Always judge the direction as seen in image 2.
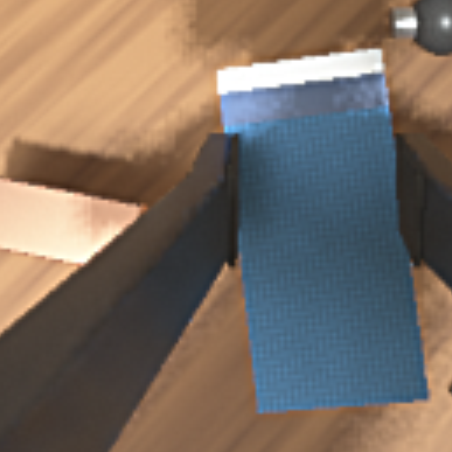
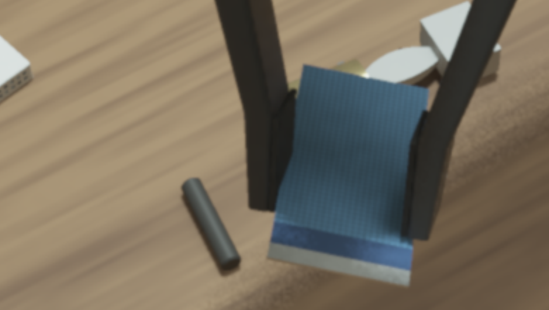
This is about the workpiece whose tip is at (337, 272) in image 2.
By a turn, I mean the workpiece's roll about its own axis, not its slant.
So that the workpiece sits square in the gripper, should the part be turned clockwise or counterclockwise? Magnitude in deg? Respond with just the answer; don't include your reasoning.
counterclockwise, 10°
